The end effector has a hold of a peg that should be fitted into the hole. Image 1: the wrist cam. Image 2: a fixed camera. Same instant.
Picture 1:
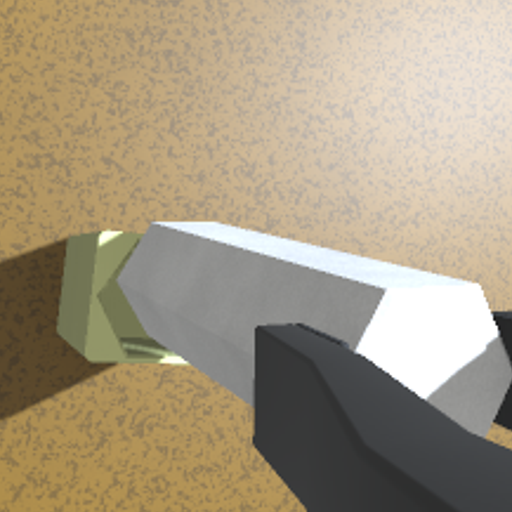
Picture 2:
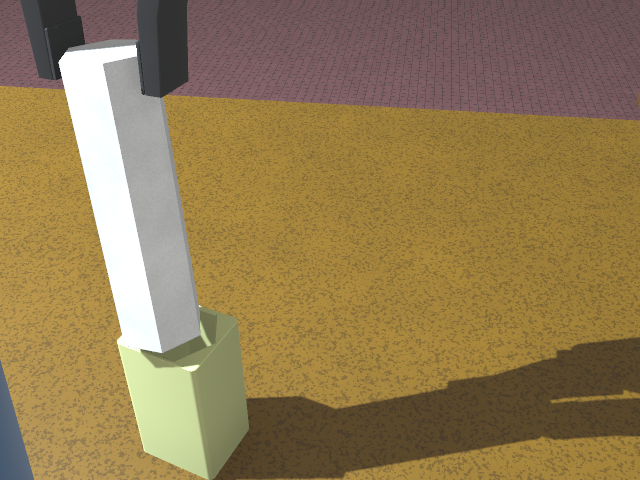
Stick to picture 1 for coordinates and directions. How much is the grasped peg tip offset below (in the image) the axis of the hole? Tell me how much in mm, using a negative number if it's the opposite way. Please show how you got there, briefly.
Tip at (180, 276), hole at (166, 299)
Gap along the axis ≈ 5.3 mm
Pushed straight in, it lands at (176, 276)
Its miss has a component of 23.0 px toward the top of the picture
Scale that way ≈ 3.17 px/mm
Offset = 23.0 / 3.17 = 7.3 mm
Final answer: -7.3
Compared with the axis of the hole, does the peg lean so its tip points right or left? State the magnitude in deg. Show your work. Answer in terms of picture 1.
Tip at (180, 276)
50 mm back along its center line: (244, 304)
If it were straight, that would be at (226, 282)
The difference has a component of 18.7 px right
At about 3.73 px/mm, that's 18.7 / 3.73 = 5.0 mm
Its back end leans asin(5.0 / 50) = 6° that way, so its tip points left
Final answer: 6 degrees left
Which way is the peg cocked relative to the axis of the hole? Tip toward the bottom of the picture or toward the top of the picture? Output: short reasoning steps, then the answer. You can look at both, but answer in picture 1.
Tip at (180, 276)
50 mm back along its center line: (244, 304)
If it were straight, that would be at (226, 282)
The difference has a component of 22.4 px toward the bottom of the picture
At about 3.88 px/mm, that's 22.4 / 3.88 = 5.8 mm
Its back end leans asin(5.8 / 50) = 7° that way, so its tip points toward the top of the picture
Final answer: up
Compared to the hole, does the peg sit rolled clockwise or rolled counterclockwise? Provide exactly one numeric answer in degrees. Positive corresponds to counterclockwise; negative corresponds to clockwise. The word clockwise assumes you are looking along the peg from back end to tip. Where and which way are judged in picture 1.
6
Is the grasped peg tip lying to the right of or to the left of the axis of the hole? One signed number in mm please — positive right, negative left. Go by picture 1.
2.8
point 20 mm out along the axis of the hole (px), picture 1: (182, 303)
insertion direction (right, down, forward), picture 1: [-0.45, 0.07, 0.89]
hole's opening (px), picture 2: (178, 330)
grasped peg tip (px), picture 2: (163, 330)
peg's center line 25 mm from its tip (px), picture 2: (155, 285)
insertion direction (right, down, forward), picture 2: [0.01, 0.81, 0.59]
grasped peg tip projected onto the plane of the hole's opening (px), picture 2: (165, 338)
